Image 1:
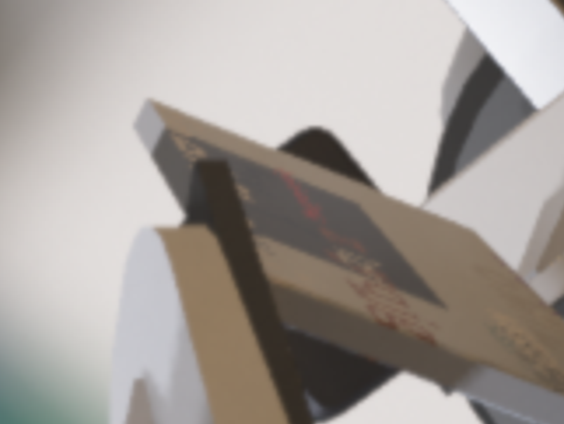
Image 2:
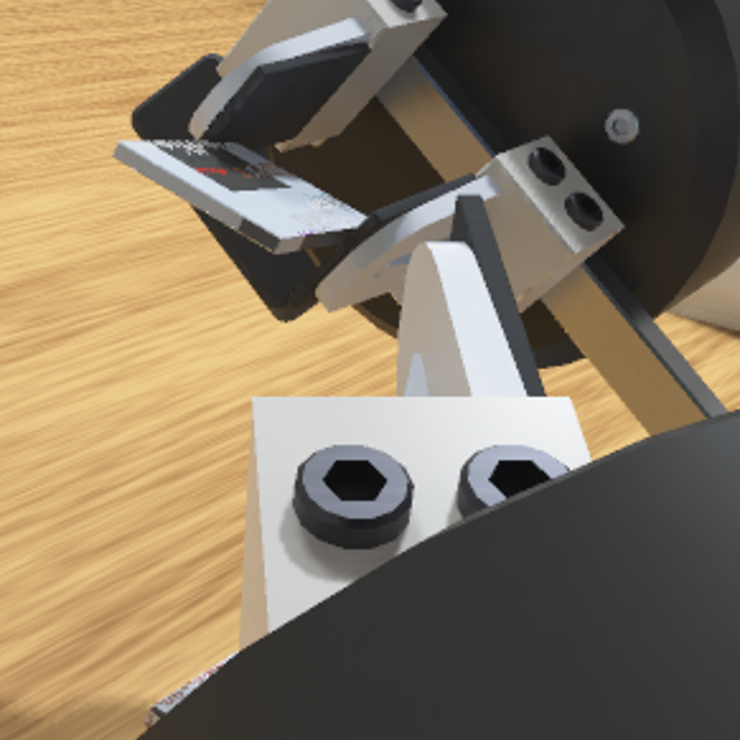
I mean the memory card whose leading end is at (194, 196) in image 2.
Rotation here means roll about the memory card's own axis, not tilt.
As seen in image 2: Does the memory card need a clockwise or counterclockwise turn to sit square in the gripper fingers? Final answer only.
clockwise
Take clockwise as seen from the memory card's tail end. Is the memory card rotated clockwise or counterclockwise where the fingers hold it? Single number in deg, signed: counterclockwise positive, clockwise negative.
-22
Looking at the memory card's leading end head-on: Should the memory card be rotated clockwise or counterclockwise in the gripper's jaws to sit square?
clockwise
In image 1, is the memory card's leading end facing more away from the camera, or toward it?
away
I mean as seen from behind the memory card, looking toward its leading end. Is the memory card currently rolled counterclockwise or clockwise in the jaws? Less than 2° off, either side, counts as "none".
clockwise
